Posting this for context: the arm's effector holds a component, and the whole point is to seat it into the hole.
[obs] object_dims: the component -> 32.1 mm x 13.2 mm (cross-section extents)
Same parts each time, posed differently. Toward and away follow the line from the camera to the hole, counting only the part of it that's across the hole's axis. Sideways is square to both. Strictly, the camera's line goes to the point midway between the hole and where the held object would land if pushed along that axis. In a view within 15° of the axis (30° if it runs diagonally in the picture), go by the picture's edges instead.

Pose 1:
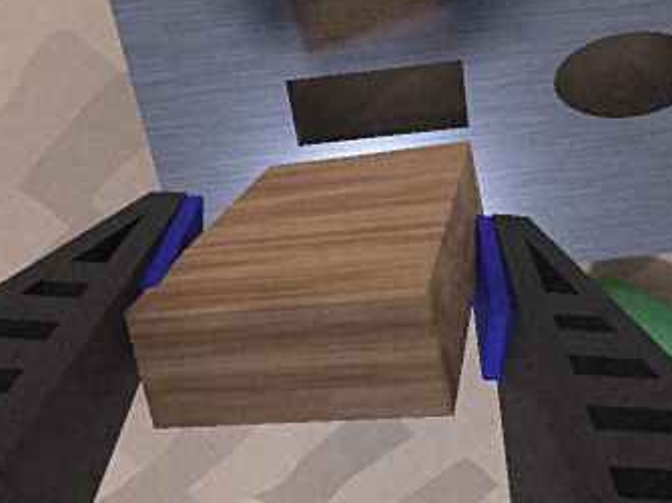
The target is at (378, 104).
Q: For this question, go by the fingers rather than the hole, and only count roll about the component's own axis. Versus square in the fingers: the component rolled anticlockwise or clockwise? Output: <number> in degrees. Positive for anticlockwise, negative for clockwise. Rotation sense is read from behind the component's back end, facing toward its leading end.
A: 16

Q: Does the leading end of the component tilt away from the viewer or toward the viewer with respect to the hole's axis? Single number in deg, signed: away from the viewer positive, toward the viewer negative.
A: 8

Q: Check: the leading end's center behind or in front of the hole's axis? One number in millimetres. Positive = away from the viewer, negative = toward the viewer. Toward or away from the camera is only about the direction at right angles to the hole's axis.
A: 2.5

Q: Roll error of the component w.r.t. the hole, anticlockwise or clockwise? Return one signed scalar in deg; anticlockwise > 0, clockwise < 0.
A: 5

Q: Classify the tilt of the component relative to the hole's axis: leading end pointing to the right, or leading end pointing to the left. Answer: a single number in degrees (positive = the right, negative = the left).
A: 11

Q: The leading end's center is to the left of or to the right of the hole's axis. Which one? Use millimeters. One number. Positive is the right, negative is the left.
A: 0.6
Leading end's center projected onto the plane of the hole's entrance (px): (380, 116)
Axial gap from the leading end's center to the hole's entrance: 25.7 mm

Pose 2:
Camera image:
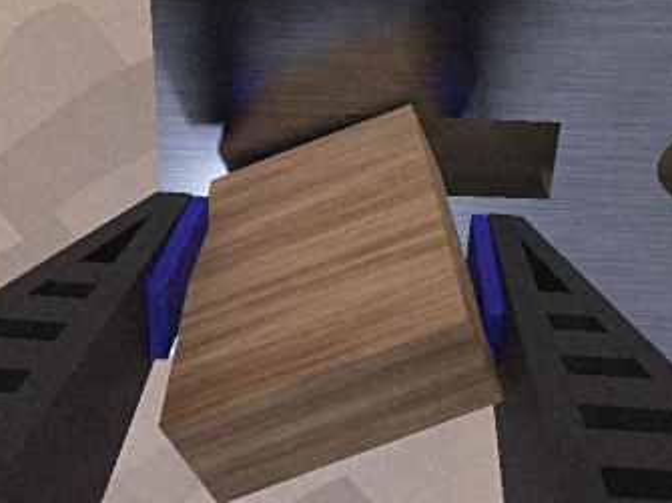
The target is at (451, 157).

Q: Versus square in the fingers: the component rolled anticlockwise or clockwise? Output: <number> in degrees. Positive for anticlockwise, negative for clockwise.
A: 24

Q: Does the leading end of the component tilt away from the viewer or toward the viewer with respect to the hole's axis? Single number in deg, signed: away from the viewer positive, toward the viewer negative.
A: -3

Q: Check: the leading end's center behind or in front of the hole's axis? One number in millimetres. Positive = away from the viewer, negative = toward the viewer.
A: 1.0

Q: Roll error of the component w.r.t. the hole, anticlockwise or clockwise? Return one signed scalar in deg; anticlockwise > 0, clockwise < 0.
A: 24

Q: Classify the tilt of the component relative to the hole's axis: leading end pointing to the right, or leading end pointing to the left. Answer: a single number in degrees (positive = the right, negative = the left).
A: -5

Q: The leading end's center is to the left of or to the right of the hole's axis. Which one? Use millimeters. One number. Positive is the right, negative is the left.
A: -19.1
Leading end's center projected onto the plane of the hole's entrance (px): (328, 168)
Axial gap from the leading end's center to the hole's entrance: 1.5 mm

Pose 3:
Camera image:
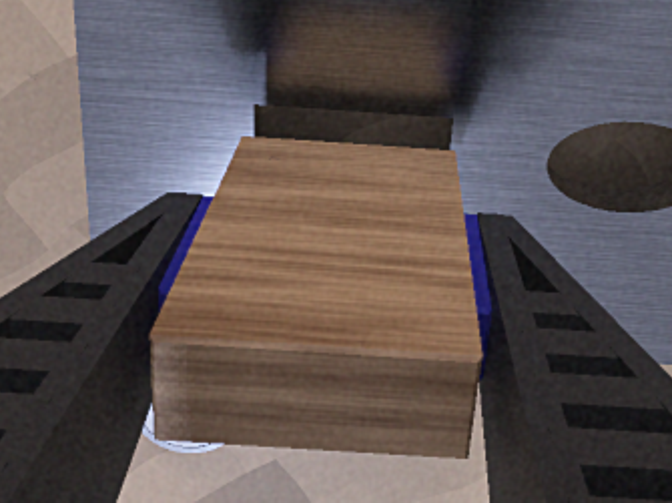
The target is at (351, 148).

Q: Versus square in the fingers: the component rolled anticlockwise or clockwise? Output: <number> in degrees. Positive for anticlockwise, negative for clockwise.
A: 0

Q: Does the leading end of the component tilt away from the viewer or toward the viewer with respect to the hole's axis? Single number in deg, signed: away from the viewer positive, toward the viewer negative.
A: 0

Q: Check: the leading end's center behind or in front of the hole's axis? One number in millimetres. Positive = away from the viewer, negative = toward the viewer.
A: 0.0

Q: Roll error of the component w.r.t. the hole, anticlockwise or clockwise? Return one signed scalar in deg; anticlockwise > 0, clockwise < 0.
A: 0

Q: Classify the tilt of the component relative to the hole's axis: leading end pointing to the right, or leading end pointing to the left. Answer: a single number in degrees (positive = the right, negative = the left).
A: 0

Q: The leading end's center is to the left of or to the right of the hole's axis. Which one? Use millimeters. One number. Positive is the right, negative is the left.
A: 0.0
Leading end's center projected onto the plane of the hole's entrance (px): (351, 148)
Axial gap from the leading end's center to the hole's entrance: 9.9 mm

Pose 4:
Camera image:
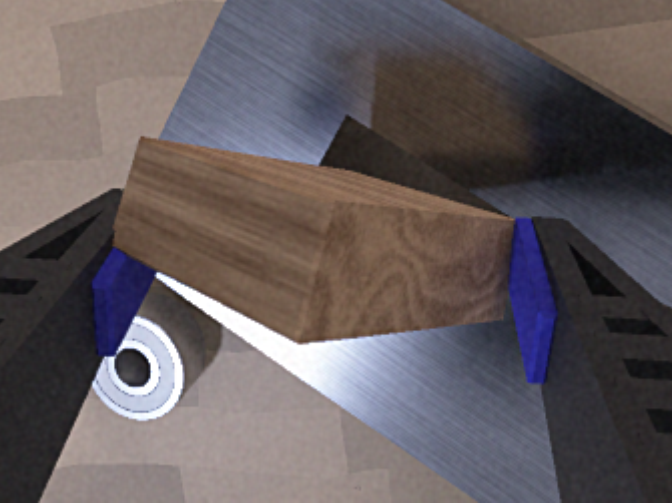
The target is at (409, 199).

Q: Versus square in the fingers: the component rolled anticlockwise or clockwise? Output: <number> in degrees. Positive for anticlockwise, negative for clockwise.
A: -12

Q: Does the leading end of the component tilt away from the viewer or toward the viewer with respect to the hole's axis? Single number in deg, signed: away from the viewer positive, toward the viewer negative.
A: 9

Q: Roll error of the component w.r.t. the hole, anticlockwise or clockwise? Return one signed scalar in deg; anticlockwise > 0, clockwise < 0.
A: 23

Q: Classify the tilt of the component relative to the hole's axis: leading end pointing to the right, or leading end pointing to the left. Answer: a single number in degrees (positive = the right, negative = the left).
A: 30

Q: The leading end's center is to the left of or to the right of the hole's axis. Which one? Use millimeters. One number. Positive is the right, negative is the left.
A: 4.5
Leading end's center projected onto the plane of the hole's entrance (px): (435, 208)
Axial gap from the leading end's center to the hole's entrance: 12.1 mm
